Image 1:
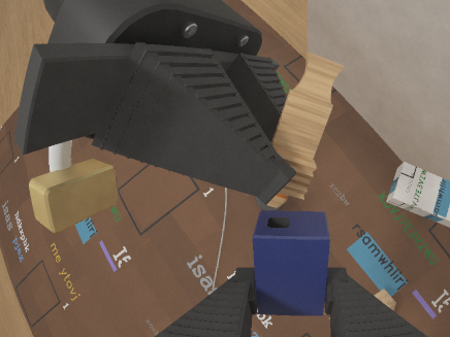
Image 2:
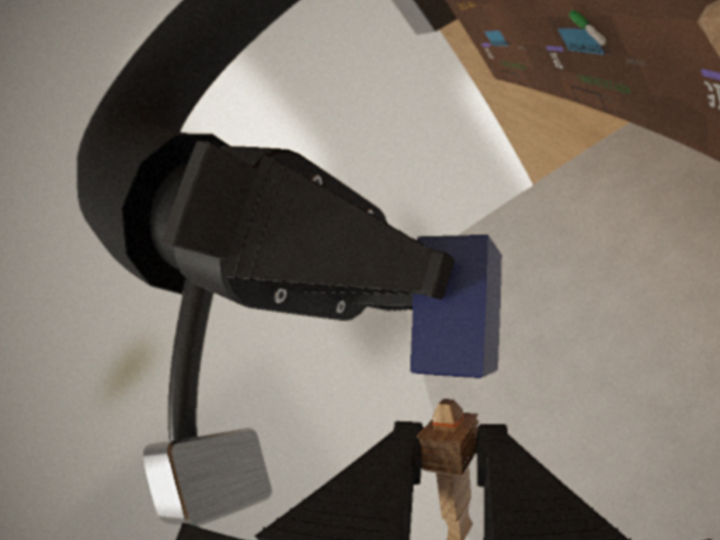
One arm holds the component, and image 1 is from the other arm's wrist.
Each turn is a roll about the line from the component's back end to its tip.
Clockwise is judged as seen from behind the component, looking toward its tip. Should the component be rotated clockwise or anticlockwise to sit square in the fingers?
clockwise
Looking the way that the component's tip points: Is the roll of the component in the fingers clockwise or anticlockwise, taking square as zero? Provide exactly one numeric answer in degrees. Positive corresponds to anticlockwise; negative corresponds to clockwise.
20.4
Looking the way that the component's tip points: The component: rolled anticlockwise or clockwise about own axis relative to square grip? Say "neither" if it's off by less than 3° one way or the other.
anticlockwise
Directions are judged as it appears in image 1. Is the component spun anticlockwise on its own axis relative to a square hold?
yes
